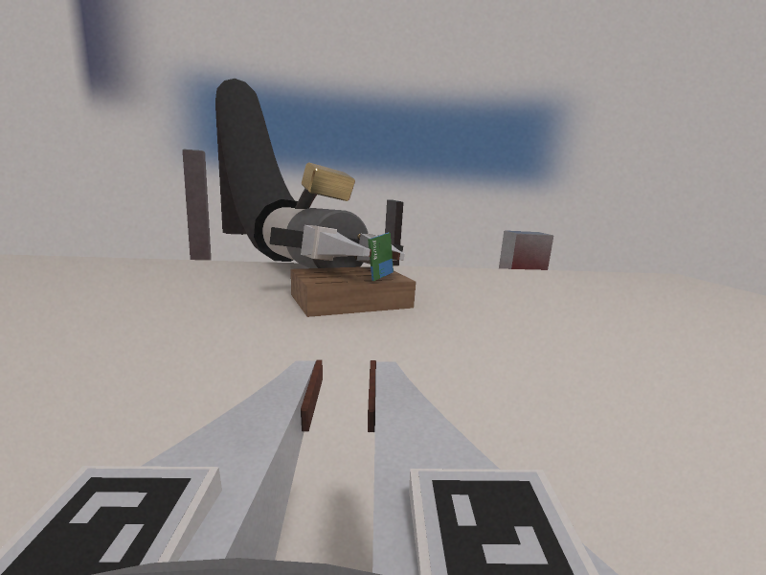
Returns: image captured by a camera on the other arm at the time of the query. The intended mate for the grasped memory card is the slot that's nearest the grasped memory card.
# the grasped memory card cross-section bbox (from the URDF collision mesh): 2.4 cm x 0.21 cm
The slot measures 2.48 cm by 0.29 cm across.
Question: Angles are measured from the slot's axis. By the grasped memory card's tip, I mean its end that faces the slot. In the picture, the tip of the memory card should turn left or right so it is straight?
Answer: left

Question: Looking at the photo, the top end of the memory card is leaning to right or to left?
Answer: left

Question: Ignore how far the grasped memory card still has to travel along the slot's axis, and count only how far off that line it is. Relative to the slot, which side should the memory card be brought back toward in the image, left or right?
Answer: Left

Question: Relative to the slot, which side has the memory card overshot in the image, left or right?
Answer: Right

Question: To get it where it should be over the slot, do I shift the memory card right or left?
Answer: left

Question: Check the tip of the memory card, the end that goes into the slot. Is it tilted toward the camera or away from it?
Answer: Away from it
